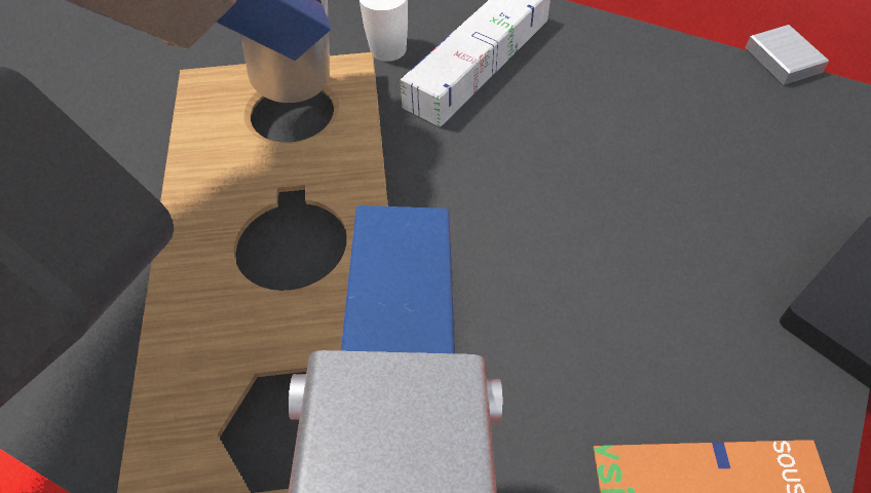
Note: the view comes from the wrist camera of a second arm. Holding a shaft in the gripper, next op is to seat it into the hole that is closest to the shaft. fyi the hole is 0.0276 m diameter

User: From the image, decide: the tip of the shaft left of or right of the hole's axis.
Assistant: Right
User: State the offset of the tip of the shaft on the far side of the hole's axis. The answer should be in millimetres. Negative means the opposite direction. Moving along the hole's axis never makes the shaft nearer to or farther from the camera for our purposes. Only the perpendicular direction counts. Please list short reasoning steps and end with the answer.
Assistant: Bottom at [289, 75], hole at [291, 109]
Gap along the axis ≈ 9.4 mm
Pushed straight in, it lands at [294, 96]
Its miss has a component of 11.8 px farther from the camera
Scale that way ≈ 2.05 px/mm
Offset = 11.8 / 2.05 = 5.8 mm
Final answer: 5.8
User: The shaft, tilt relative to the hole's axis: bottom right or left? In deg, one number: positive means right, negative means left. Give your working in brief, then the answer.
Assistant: Bottom at [289, 75]
10 mm back along its center line: [287, 53]
If it were straight, that would be at [283, 50]
The difference has a component of 2.9 px right
At about 3.24 px/mm, that's 2.9 / 3.24 = 0.9 mm
Its back end leans asin(0.9 / 10) = 5° that way, so its bottom points left
Final answer: -5
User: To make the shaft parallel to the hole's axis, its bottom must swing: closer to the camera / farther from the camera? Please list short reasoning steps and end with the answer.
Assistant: Bottom at [289, 75]
10 mm back along its center line: [287, 53]
If it were straight, that would be at [283, 50]
The difference has a component of 3.4 px closer to the camera
At about 2.05 px/mm, that's 3.4 / 2.05 = 1.7 mm
Its back end leans asin(1.7 / 10) = 10° that way, so its bottom points farther from the camera
Final answer: Closer
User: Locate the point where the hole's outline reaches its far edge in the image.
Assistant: [284, 82]
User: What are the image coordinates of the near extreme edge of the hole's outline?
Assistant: [298, 138]
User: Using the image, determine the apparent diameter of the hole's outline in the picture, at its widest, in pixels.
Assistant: 84 px
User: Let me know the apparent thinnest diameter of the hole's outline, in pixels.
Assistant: 57 px
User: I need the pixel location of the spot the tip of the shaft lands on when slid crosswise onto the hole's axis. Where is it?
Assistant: [285, 88]
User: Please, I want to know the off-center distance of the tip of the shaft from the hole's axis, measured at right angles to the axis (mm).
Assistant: 6.1 mm
